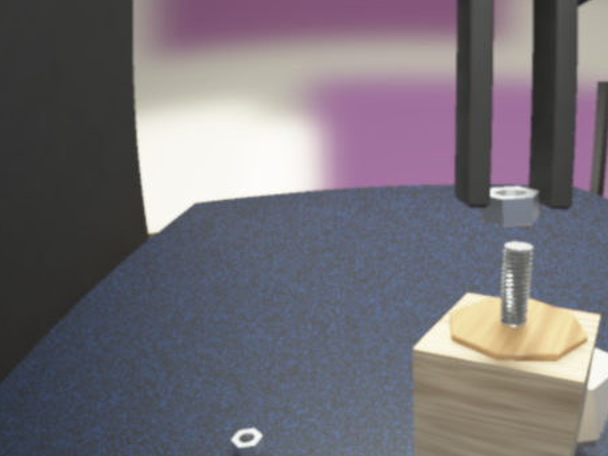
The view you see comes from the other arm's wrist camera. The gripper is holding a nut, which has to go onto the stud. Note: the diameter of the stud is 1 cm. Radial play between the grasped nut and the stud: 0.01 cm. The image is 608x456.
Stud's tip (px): x=518, y=245
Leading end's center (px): x=510, y=218
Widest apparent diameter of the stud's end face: 29 px
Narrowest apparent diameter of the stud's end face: 7 px
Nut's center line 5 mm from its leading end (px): x=510, y=203
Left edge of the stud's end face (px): x=504, y=244
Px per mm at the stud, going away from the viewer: 0.8
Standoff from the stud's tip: 10.1 mm
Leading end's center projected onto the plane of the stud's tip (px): x=508, y=249
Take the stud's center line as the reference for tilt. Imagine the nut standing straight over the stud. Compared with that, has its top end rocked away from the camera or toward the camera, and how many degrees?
Toward the camera, 3 degrees.
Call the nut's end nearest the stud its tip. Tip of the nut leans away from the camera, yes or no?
Yes
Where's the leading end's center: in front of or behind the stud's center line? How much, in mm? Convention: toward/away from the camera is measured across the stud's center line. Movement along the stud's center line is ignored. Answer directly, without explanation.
In front, 5.8 mm
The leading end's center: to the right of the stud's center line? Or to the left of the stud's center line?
Left
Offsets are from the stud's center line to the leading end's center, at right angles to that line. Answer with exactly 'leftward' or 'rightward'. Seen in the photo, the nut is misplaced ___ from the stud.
leftward
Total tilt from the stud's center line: 5°
